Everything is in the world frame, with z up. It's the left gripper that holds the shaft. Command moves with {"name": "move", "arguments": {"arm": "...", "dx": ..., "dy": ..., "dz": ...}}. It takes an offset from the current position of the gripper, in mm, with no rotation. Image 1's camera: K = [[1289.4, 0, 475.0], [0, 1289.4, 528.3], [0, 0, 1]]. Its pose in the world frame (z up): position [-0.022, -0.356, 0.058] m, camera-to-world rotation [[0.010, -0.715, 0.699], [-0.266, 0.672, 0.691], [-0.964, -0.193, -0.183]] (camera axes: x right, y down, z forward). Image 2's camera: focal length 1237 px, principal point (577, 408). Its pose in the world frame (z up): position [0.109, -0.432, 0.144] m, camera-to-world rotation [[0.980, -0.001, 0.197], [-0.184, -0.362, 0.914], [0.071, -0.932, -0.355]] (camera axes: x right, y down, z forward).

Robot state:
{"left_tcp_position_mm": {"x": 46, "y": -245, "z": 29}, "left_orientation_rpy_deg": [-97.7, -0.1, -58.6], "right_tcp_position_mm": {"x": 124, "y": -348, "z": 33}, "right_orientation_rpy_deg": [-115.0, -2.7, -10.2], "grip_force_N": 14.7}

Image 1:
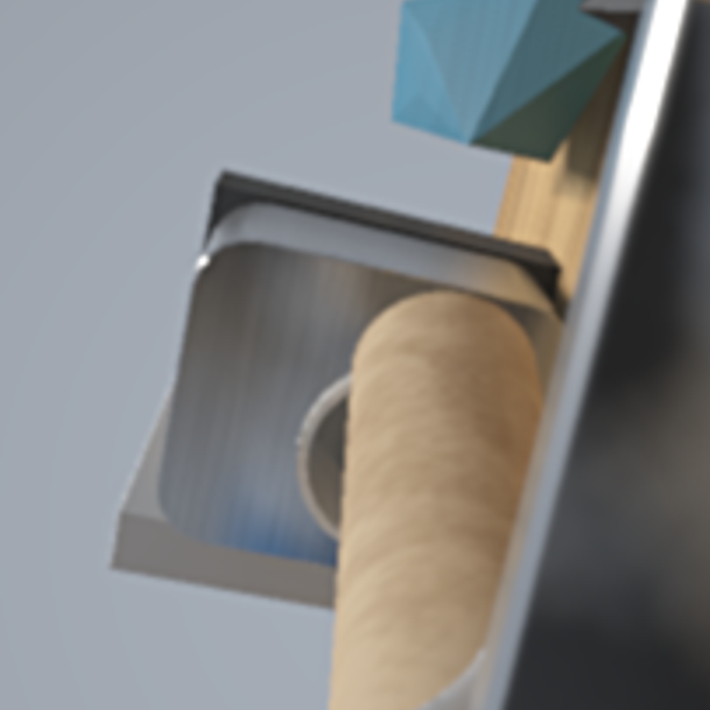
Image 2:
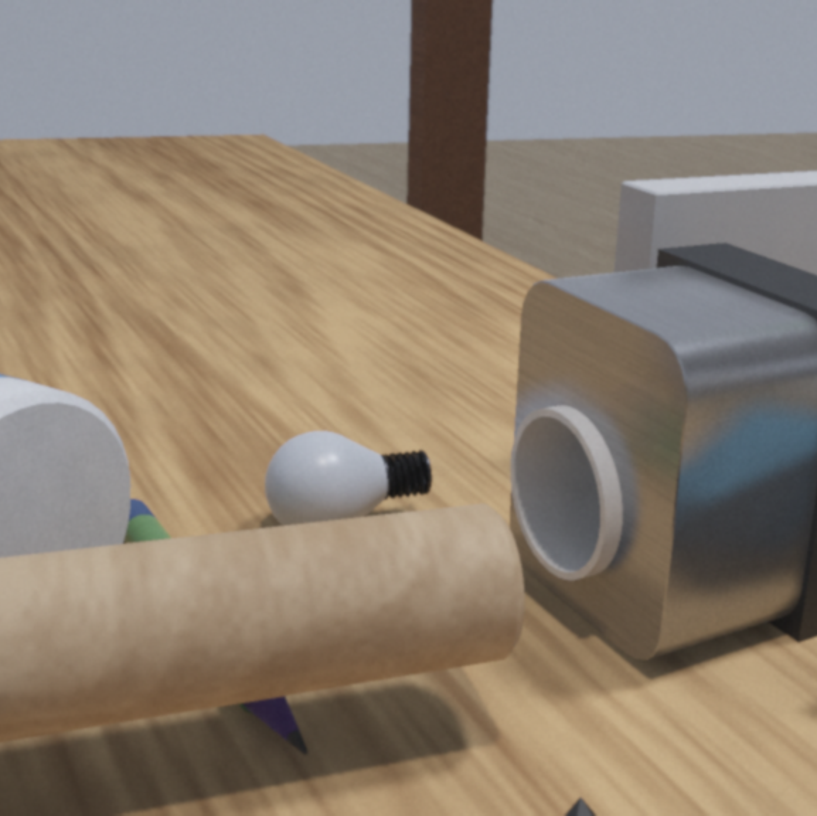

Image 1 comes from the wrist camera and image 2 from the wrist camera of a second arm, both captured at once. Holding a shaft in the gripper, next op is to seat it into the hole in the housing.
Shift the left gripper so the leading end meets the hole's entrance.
{"name": "move", "arguments": {"arm": "left", "dx": 17, "dy": 38, "dz": 0}}

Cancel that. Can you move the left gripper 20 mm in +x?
{"name": "move", "arguments": {"arm": "left", "dx": 20, "dy": 0, "dz": 0}}
